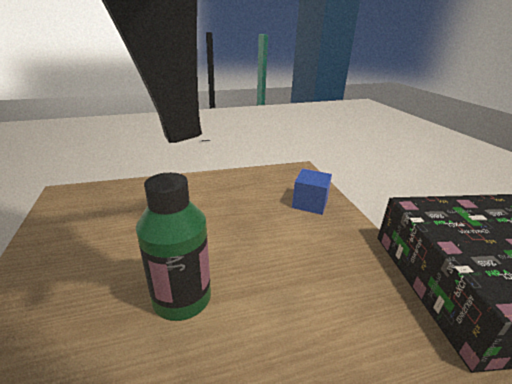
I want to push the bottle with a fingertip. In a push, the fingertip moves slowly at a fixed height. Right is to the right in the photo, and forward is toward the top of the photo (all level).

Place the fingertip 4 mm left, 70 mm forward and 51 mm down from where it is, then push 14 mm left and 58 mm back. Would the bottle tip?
Yes.

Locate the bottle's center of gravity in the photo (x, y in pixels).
(176, 253)
